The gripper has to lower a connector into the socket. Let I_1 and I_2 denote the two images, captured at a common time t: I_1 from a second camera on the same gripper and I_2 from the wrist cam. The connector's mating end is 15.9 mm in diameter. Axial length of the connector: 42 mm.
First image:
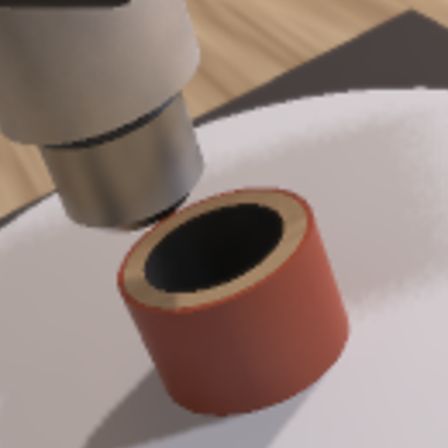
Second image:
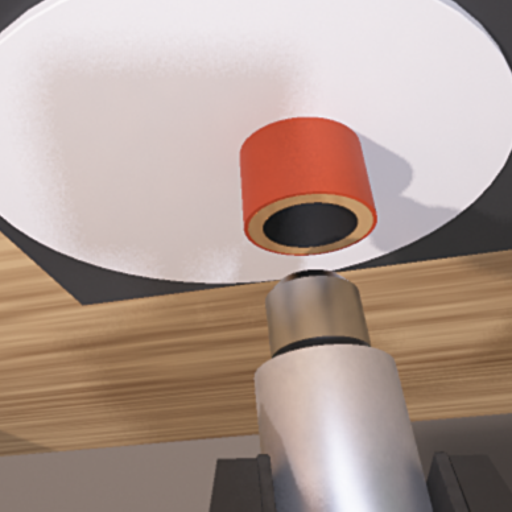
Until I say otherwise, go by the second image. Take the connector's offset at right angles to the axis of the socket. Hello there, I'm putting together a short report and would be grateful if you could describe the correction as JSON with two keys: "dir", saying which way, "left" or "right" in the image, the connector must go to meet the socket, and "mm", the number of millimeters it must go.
{"dir": "right", "mm": 1.5}

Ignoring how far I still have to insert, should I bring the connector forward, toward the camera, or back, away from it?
I should bring it forward.

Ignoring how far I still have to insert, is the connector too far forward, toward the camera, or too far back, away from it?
It's too far back.

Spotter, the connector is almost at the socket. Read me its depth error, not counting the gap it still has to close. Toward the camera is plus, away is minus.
-5.4 mm

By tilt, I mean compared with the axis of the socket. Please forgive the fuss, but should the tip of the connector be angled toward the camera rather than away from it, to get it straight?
Yes

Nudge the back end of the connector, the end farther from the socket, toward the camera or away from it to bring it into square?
Away from it

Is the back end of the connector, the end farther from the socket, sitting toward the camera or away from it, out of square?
Toward the camera

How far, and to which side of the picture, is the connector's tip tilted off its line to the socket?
1.9° to the left
